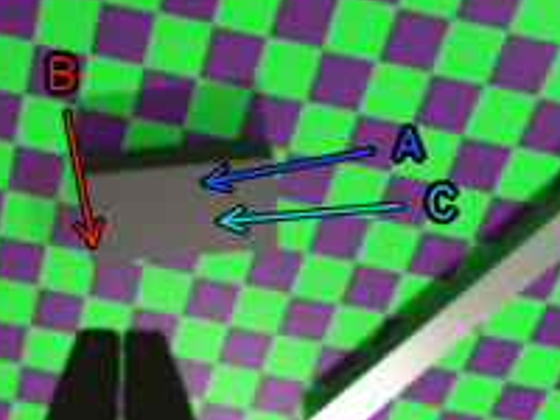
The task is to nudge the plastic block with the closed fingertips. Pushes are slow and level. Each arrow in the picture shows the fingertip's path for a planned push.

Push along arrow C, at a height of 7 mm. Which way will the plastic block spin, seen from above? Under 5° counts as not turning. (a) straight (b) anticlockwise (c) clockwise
c
